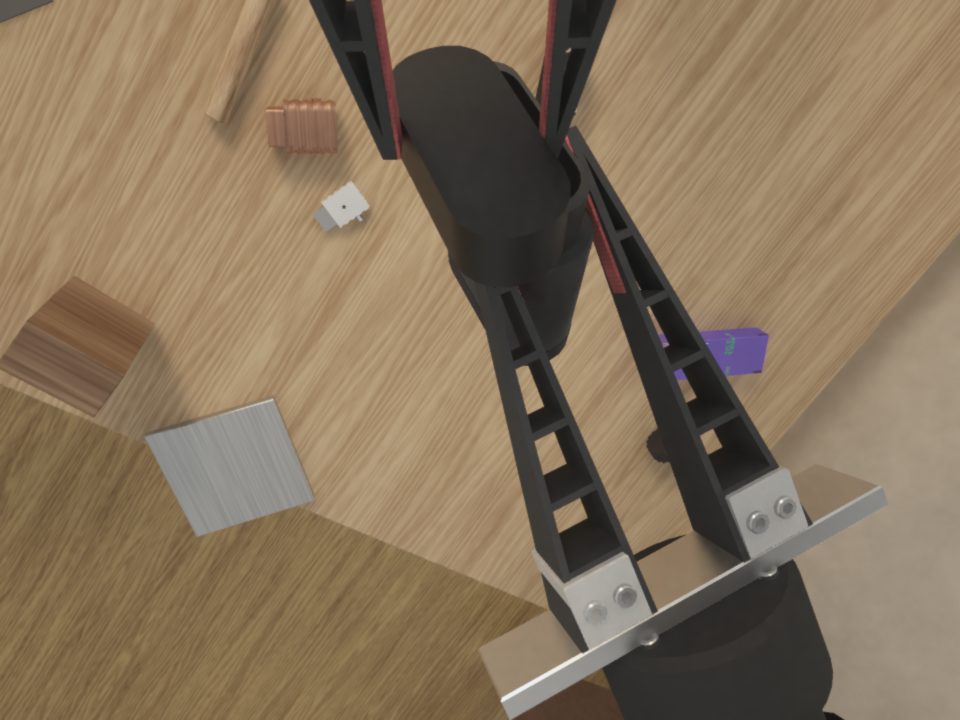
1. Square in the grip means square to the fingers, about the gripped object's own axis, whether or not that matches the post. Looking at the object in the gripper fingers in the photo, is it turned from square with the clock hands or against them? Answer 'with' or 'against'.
against
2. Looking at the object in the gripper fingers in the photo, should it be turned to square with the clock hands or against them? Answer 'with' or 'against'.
with
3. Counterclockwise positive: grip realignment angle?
-23.4°
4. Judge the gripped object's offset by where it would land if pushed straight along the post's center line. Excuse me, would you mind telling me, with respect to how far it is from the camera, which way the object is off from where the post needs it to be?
Too near the camera
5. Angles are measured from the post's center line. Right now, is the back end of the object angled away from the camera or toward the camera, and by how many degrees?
Away from the camera, 5.1 degrees
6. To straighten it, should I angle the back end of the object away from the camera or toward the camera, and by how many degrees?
Toward the camera, 5.1 degrees
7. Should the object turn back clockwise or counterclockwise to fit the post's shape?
counterclockwise
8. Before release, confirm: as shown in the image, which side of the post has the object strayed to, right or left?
Left
